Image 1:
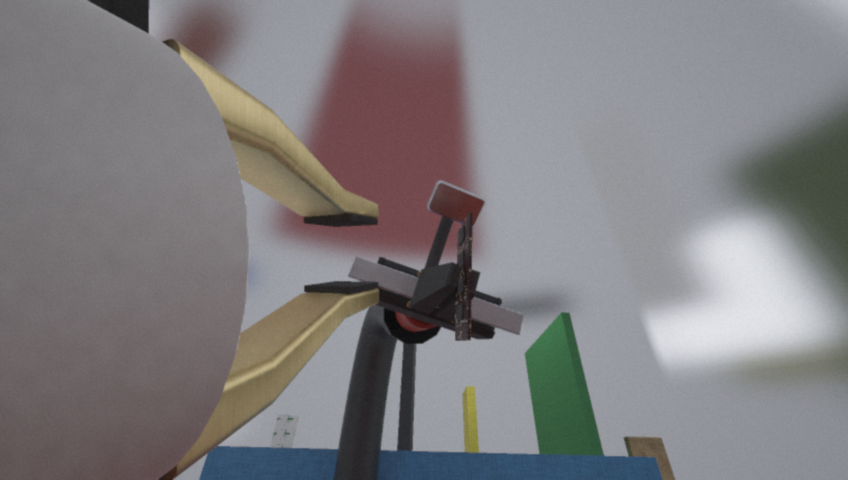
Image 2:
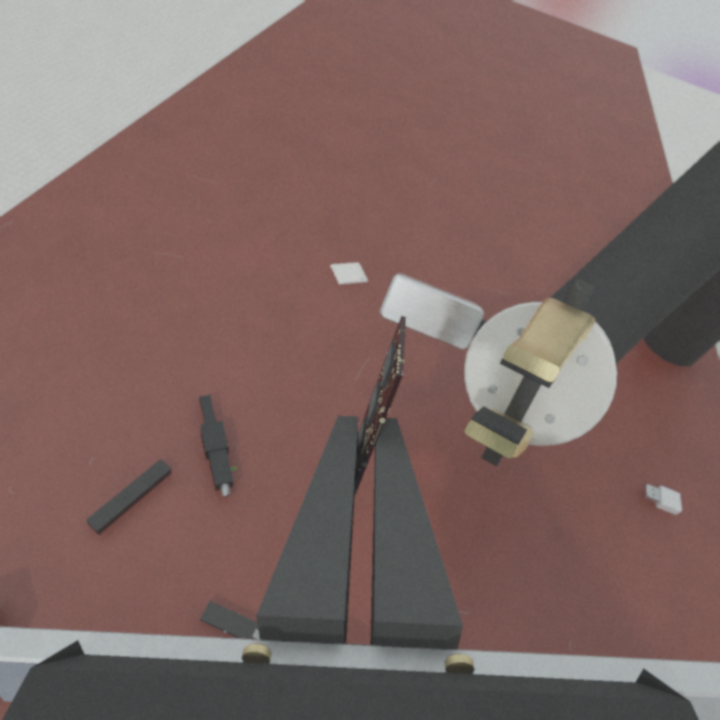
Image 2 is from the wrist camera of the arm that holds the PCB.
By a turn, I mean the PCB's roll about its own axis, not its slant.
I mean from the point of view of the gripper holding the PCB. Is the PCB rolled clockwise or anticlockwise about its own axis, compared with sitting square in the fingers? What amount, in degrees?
14.5° clockwise

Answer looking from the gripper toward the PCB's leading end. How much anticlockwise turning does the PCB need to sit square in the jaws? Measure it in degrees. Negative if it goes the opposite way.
14.5

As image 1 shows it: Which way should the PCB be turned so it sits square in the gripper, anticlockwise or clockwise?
Clockwise

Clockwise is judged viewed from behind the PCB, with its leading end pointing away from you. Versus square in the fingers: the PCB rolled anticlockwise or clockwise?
Clockwise
